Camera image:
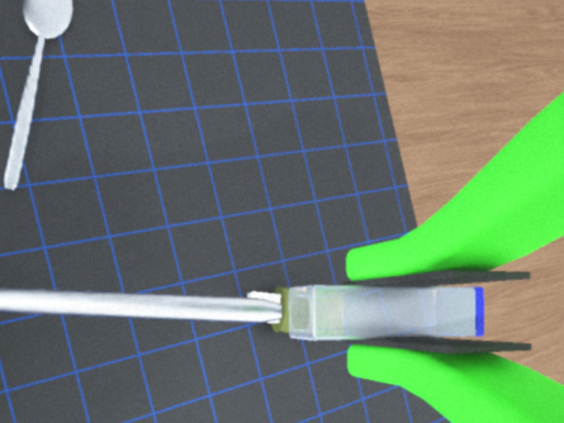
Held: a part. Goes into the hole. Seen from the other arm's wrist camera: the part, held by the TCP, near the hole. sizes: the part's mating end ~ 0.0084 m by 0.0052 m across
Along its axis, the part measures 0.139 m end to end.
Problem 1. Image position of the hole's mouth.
(300, 312)
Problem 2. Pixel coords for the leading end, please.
(280, 311)
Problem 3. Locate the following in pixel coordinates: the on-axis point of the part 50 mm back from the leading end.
(37, 301)
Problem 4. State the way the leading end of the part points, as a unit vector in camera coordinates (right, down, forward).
[1.00, 0.04, 0.04]
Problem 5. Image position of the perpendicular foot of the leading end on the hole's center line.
(295, 312)
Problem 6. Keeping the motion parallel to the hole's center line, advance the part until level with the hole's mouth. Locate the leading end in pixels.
(284, 311)
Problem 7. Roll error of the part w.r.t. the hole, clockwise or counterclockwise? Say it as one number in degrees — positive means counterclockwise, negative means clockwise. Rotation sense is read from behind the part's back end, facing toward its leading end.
1
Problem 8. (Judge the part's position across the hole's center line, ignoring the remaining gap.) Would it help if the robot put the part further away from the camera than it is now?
No
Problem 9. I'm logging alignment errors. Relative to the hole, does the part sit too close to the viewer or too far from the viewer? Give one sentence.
It sits too far from the viewer.
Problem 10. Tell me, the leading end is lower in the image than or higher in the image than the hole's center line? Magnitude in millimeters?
higher, 0.3 mm
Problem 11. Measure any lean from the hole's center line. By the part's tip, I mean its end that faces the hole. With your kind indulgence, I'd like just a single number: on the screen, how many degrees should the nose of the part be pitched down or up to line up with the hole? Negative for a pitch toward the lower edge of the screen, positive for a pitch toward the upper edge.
+3°
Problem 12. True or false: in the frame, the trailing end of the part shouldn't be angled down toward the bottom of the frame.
False
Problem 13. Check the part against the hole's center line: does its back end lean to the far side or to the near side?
far side
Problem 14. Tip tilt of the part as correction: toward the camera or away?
As correction, the tip should be tilted 17° away from the camera.
